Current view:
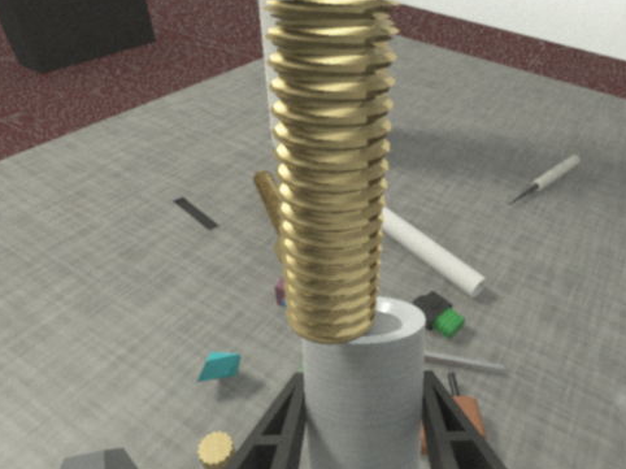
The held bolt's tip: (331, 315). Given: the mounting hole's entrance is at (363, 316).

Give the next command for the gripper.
Tilt the held bolt's back end 2.1° left and 18.8° farther from the camera, pivoting on its leading end. Move the held bolt 6.2 mm right and 16.6 mm farther from the camera. Then guide it straight in.

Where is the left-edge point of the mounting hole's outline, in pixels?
(324, 317)

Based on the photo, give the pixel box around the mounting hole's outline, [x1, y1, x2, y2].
[324, 303, 402, 332]

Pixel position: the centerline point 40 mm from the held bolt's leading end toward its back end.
(332, 71)

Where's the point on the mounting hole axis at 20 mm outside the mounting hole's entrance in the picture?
(362, 226)

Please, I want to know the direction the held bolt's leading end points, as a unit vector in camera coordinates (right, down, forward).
[-0.06, 0.82, 0.58]

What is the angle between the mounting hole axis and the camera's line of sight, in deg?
67.9°

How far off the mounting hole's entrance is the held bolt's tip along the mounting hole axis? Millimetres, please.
7.1 mm

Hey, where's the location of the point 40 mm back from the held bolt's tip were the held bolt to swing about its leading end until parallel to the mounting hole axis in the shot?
(324, 69)

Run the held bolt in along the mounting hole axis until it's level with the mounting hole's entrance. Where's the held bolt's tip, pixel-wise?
(332, 352)
